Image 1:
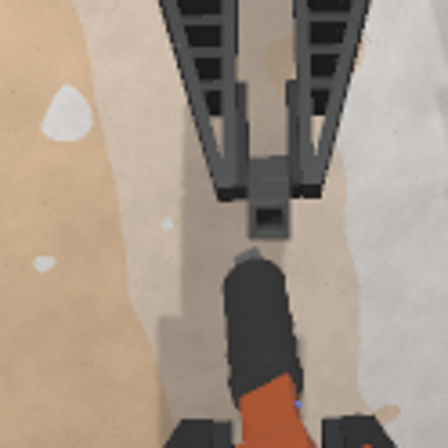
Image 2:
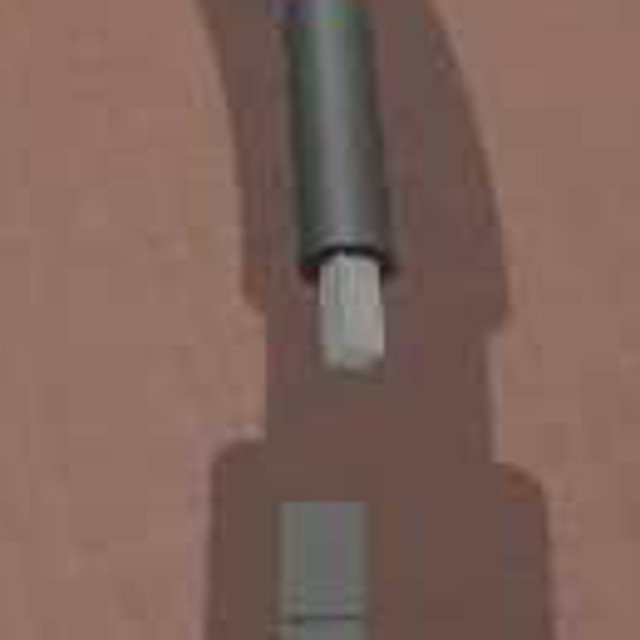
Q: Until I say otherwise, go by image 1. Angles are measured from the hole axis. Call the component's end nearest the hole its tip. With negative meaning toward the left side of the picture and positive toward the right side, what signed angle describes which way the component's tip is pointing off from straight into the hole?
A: -3.2°
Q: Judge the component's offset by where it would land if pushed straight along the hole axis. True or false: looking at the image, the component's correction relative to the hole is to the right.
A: True
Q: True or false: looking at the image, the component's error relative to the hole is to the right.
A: False
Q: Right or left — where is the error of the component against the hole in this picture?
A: Left
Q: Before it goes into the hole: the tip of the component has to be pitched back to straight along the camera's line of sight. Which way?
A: Toward the lens
